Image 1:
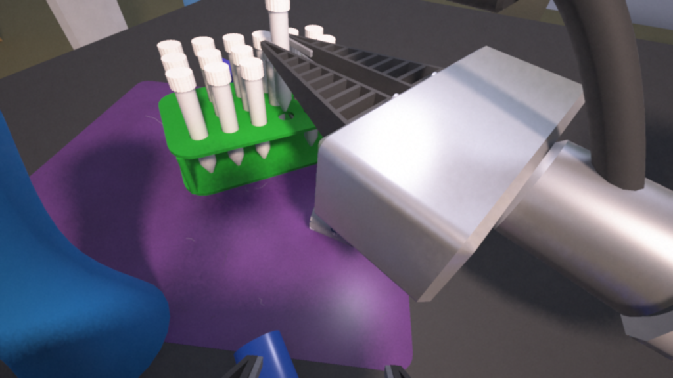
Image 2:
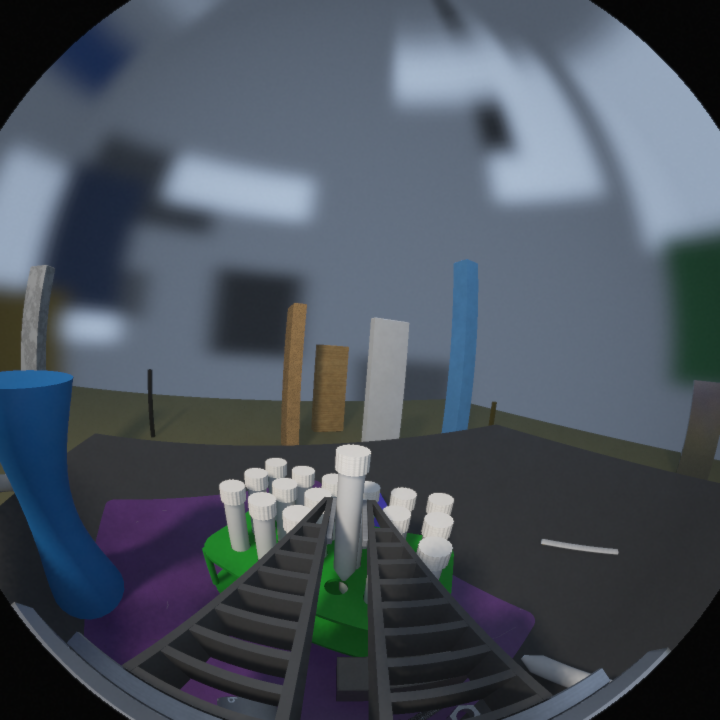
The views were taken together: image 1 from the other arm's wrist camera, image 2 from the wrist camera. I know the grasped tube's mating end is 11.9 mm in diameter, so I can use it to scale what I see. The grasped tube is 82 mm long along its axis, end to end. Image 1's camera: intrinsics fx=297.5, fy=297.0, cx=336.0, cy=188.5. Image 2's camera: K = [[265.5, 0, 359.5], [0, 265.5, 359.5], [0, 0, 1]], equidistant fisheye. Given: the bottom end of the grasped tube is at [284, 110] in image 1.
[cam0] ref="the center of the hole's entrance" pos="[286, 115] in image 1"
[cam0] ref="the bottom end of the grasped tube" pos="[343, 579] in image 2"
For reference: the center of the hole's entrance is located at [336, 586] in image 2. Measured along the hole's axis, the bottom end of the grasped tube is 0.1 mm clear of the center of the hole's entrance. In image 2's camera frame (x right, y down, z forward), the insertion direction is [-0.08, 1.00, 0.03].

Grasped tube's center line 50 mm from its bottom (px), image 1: [280, 45]
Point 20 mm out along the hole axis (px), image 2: [337, 563]
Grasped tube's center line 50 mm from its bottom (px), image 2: [349, 511]

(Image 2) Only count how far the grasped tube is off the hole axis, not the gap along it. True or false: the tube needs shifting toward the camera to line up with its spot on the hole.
True

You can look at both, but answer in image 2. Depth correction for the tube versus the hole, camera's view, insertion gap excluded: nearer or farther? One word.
nearer

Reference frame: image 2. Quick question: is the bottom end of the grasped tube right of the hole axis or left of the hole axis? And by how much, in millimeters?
Right, 3.8 mm

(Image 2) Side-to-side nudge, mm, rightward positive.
-3.8 mm

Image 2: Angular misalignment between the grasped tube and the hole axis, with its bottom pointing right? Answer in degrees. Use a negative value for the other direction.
0
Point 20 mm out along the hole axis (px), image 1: [284, 92]
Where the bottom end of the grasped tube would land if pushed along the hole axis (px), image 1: [284, 110]
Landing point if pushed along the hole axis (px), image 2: [343, 579]

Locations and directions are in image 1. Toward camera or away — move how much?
7.1 mm toward the camera.

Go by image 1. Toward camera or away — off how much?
7.1 mm away from the camera.
